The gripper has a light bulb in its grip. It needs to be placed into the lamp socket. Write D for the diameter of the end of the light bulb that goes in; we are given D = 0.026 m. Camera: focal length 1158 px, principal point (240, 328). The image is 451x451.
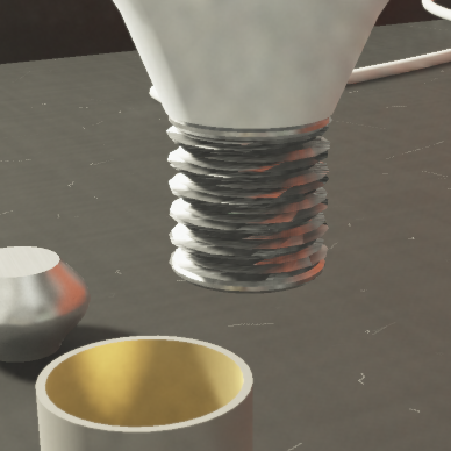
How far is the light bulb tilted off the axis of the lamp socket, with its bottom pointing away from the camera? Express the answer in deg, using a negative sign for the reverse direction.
-1
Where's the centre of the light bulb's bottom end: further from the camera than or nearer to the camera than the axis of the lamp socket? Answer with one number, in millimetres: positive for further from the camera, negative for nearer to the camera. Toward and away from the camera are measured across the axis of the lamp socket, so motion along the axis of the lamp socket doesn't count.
37
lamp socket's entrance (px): (144, 379)
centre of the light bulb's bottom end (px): (248, 267)
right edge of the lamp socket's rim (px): (243, 377)
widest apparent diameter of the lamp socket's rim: 198 px
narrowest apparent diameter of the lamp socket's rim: 87 px
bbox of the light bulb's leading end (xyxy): [176, 245, 320, 293]
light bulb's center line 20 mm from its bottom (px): (249, 147)
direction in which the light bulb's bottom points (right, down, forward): [0.00, 0.92, 0.39]
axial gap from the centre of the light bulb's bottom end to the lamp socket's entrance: 2 mm
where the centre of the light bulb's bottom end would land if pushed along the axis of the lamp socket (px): (248, 278)
